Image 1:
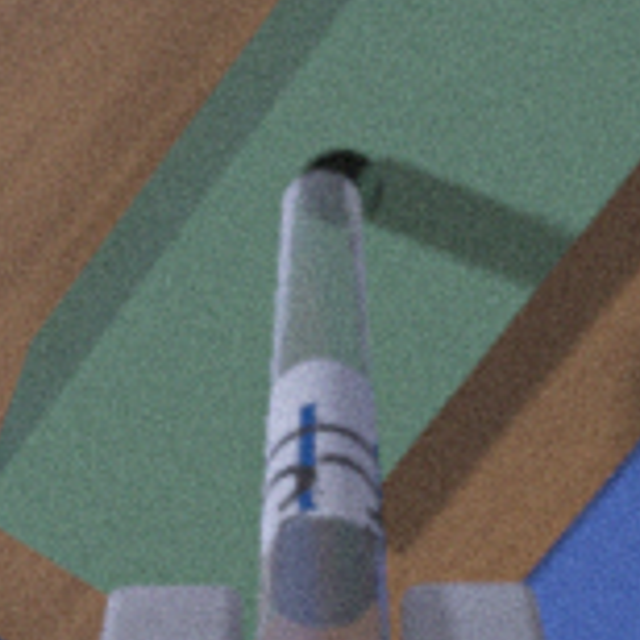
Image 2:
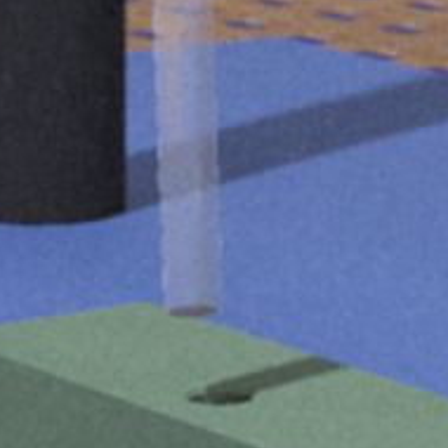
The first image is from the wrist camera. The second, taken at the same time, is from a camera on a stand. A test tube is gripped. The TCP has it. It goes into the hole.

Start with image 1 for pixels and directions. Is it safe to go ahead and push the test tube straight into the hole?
No. Swing the test tube's tail end 2° away from the viewer, pivoting on its tip. Shift the test tube 2.3 mm to the right and 3.3 mm away from the viewer. Then slide it straight in.
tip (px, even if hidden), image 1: [321, 205]
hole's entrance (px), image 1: [342, 189]
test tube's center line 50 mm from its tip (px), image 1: [322, 435]
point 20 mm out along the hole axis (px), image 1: [346, 264]
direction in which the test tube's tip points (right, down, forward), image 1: [0.02, -0.20, 0.98]
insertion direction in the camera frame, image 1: [0.02, -0.24, 0.97]
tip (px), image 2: [193, 311]
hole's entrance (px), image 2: [220, 395]
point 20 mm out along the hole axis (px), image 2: [221, 254]
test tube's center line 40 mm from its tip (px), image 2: [183, 25]
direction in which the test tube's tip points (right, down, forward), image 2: [0.02, 0.99, 0.12]
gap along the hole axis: 12.4 mm
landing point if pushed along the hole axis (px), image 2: [193, 398]
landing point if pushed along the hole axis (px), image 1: [320, 162]
